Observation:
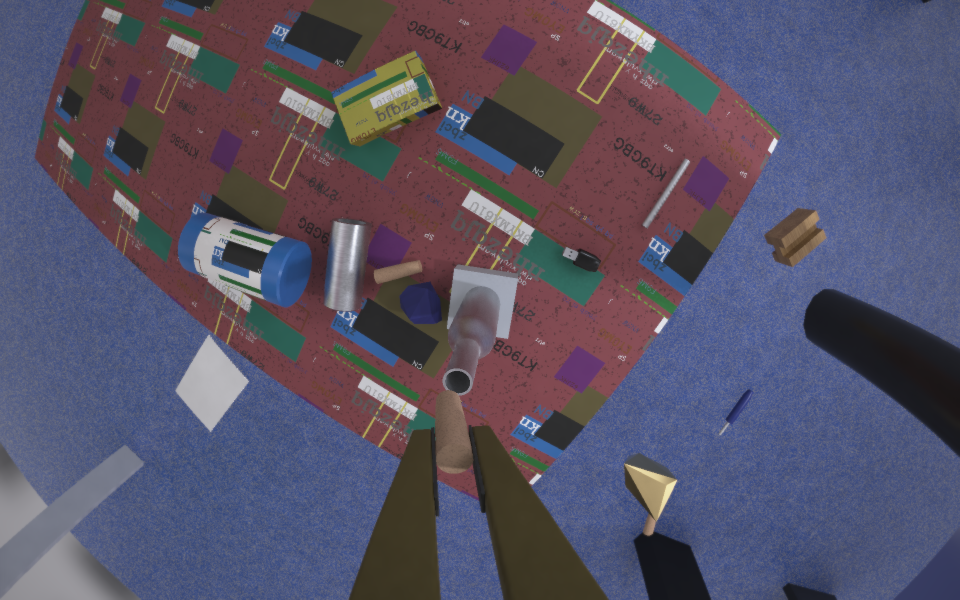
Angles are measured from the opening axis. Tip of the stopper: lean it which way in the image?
Right
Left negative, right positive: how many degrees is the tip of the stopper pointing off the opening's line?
-11°
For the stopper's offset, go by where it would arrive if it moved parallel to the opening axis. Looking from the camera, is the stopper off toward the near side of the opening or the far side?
Near side
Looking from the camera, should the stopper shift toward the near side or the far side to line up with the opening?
Far side
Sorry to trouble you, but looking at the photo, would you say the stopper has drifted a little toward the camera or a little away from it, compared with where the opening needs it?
toward
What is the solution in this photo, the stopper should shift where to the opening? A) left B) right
B
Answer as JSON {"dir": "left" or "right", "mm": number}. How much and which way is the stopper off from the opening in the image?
{"dir": "left", "mm": 1.6}
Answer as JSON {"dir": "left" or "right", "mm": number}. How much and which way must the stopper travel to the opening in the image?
{"dir": "right", "mm": 1.6}
